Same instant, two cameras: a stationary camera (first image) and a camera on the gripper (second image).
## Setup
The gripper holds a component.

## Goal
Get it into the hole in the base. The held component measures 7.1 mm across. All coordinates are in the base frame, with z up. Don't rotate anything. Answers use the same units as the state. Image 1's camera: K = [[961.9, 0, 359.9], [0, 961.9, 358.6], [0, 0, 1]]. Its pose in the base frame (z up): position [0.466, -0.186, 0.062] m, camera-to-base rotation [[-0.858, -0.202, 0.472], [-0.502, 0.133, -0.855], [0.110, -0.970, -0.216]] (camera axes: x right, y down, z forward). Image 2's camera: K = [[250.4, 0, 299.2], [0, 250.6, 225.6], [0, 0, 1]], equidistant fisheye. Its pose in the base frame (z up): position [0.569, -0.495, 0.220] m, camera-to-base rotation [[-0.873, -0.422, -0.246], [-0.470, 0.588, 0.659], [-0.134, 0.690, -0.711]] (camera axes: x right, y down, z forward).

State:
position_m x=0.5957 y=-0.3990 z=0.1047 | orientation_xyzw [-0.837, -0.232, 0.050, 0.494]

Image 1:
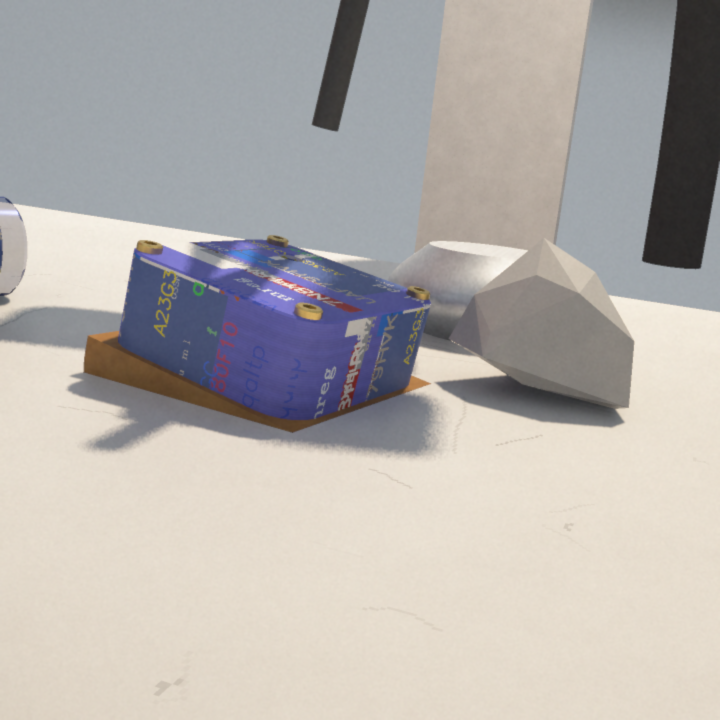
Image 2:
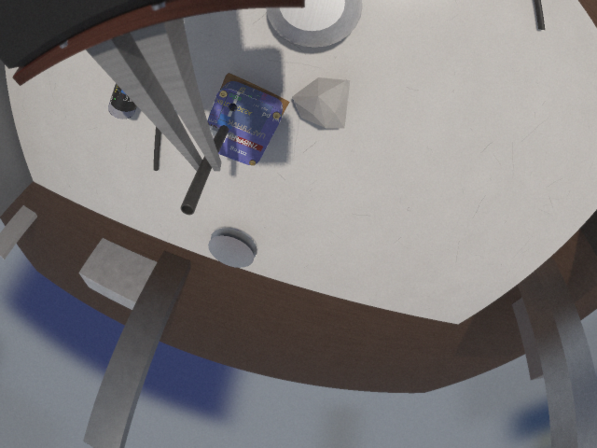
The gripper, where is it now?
x=0.5957 y=-0.3990 z=0.1047
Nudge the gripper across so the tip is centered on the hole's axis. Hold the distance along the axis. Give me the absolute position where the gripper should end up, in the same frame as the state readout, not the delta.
x=0.5982 y=-0.4010 z=0.1051
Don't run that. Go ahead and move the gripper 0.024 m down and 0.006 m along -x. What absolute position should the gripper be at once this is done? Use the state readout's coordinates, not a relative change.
x=0.5897 y=-0.3990 z=0.0807
